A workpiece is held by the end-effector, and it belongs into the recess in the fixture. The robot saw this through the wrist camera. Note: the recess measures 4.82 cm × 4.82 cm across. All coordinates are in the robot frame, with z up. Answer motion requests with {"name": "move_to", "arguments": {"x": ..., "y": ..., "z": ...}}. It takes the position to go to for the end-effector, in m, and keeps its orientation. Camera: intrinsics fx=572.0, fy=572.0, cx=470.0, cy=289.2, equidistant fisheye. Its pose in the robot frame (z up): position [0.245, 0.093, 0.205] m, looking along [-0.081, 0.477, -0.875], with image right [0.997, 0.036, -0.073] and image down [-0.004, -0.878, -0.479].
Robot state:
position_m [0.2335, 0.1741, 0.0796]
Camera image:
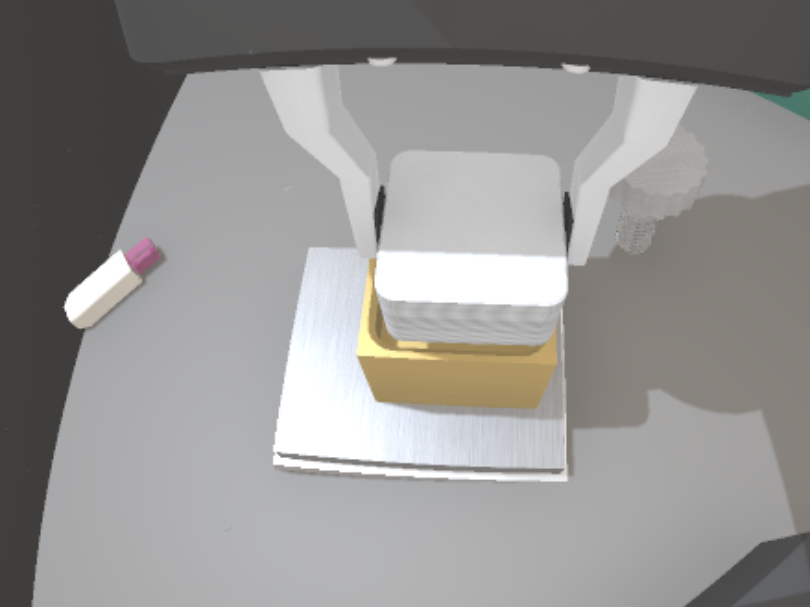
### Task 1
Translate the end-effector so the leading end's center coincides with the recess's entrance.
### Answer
{"name": "move_to", "arguments": {"x": 0.2296, "y": 0.1772, "z": 0.0727}}
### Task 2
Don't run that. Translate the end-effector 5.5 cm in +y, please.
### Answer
{"name": "move_to", "arguments": {"x": 0.2335, "y": 0.2291, "z": 0.0796}}
